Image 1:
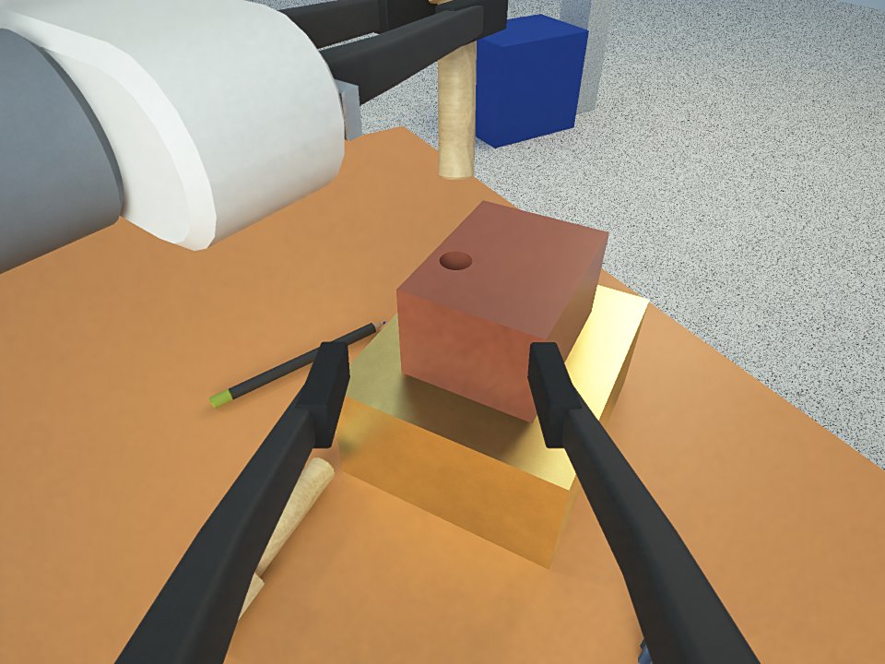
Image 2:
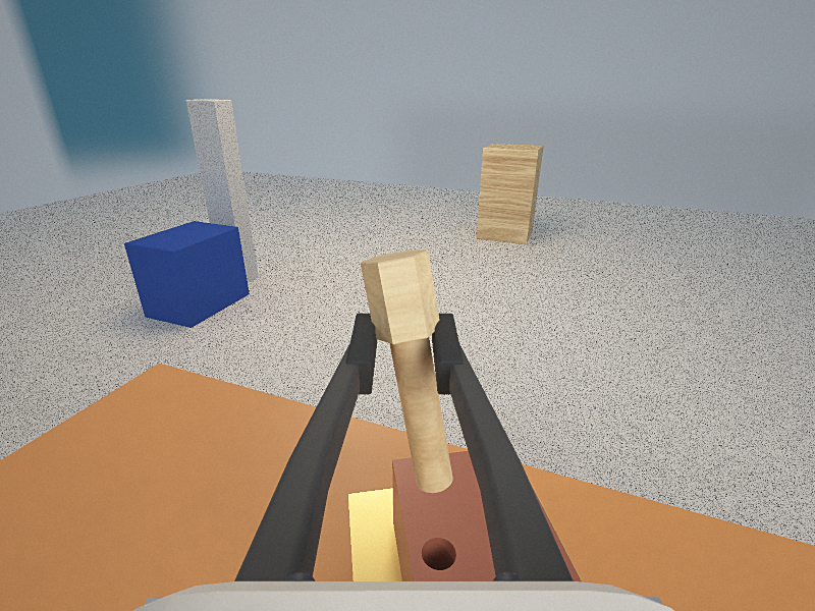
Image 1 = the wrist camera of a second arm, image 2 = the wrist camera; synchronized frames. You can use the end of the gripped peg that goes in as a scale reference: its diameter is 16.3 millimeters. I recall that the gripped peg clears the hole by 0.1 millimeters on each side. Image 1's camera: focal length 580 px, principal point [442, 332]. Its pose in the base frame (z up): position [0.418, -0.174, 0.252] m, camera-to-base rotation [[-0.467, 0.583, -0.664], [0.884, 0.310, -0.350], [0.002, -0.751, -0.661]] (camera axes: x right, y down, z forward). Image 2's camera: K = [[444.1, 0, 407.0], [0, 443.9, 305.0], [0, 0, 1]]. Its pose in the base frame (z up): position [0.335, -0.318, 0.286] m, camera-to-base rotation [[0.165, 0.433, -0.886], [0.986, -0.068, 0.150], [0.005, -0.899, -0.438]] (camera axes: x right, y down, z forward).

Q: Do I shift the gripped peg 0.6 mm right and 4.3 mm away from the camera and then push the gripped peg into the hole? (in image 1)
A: No. That move goes the wrong way. Tilt the gripped peg's top 16° toward the camera, pivoting on its lower end. Shift the gripped peg 0.6 mm right and 4.3 mm toward the camera. Then guide it straight in.
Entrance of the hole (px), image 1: [455, 260]
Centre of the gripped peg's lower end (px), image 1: [456, 176]
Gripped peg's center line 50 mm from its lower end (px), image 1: [457, 55]
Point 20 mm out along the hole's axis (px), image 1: [456, 225]
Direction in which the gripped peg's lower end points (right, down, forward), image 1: [0.00, 0.91, 0.42]
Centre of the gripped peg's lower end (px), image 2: [435, 482]
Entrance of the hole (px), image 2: [438, 553]
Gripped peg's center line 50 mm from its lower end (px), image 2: [416, 377]
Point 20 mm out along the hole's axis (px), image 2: [440, 524]
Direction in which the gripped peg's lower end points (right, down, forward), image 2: [0.17, 0.96, 0.22]
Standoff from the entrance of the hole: 42.8 mm
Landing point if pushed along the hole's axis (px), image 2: [432, 547]
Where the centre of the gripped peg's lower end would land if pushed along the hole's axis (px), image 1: [454, 255]
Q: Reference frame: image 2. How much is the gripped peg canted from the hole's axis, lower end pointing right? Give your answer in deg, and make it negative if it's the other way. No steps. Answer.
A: 11
